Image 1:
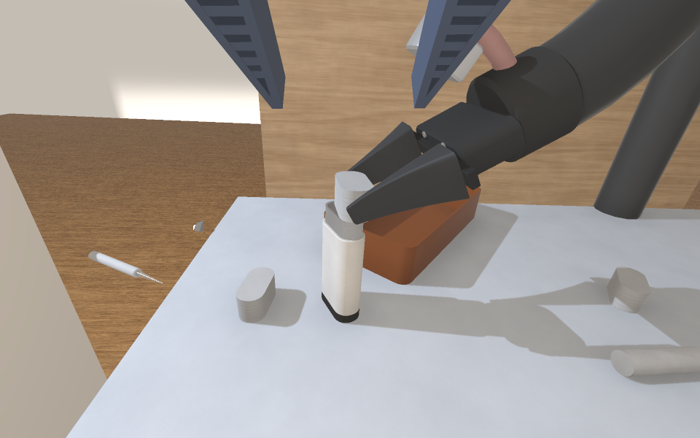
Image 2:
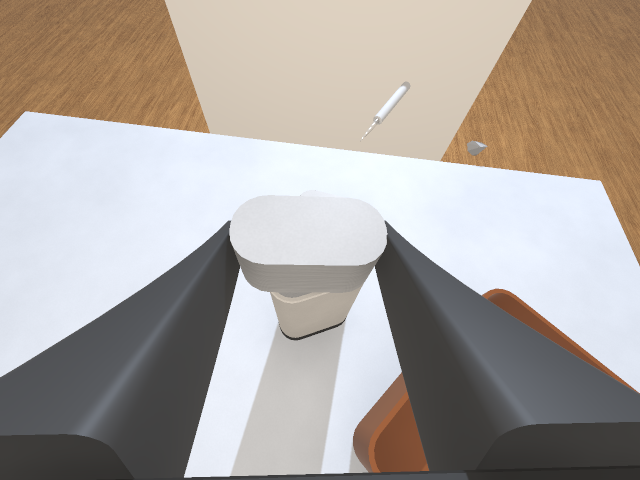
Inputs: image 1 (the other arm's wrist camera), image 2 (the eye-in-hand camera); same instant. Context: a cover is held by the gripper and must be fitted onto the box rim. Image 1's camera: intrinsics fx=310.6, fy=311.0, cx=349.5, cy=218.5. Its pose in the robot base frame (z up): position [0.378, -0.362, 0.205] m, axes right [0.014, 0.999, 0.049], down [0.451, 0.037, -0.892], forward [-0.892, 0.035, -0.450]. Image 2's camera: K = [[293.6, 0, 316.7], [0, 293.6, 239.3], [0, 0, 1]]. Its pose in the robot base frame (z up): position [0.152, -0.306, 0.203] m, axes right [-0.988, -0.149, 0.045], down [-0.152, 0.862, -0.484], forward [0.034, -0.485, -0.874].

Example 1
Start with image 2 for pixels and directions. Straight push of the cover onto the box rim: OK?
Not yet. Twist the cover 18° counterclockwise, as seen from its upper end. Shift the cover 6 mm right and 6 mm away from the camera. Then push it straight on.
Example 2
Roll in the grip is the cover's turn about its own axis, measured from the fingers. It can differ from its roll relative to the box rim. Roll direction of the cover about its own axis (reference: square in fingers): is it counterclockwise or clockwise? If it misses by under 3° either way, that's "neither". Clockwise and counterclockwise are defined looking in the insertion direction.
neither
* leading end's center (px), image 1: (351, 210)
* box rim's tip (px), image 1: (343, 210)
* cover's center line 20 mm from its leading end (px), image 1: (353, 185)
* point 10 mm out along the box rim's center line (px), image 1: (344, 199)
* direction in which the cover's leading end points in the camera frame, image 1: [-0.05, 0.91, 0.42]
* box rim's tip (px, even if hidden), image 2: (321, 253)
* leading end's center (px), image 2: (306, 261)
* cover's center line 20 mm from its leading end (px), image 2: (309, 235)
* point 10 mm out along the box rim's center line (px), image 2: (323, 241)
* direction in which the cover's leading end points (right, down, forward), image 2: [-0.08, 0.48, 0.87]
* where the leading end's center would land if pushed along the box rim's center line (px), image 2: (306, 265)
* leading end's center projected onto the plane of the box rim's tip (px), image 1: (351, 213)
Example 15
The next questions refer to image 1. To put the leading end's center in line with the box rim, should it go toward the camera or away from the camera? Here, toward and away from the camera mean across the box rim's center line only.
away
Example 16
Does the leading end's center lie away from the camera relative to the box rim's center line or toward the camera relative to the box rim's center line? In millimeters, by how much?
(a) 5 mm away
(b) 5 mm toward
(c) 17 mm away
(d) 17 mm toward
b
